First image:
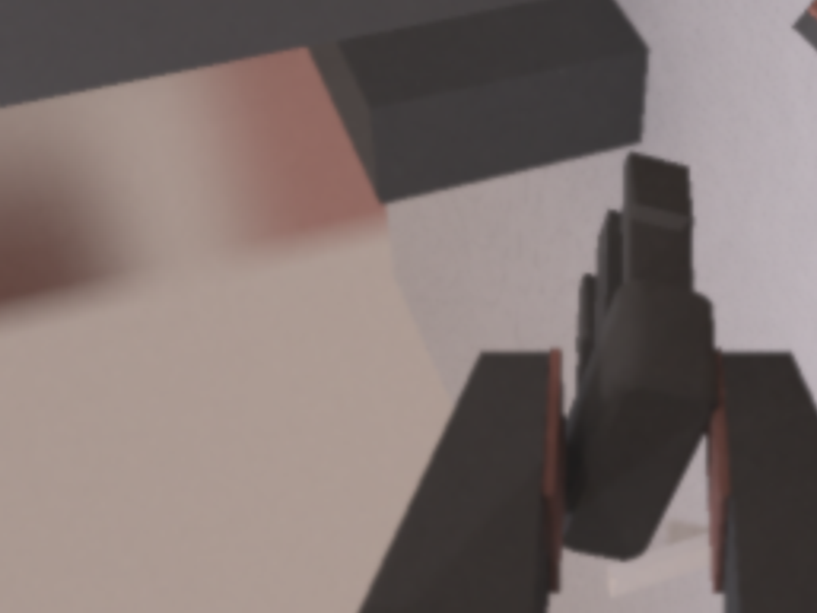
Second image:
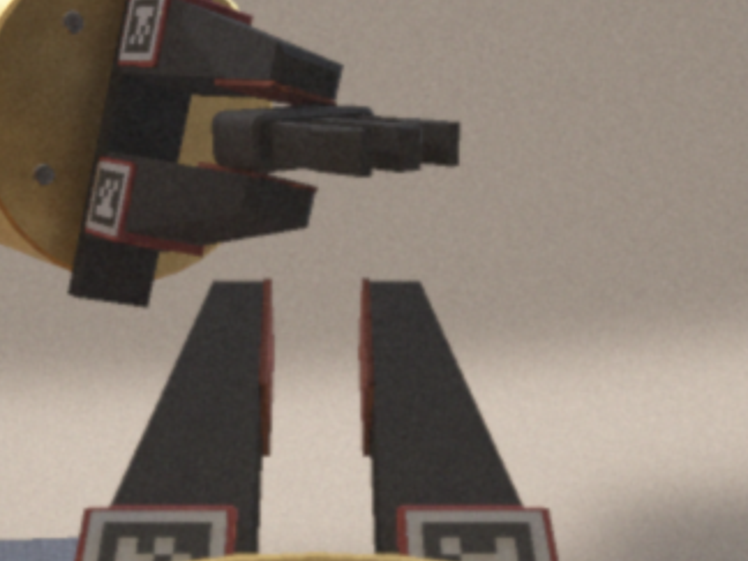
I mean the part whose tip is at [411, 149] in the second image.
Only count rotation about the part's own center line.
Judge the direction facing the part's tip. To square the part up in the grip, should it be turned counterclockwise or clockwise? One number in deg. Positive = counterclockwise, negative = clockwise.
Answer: -17

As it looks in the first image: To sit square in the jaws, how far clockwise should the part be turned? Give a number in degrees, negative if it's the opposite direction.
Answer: -17

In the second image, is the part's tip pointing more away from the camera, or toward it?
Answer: toward

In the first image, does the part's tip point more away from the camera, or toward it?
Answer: away
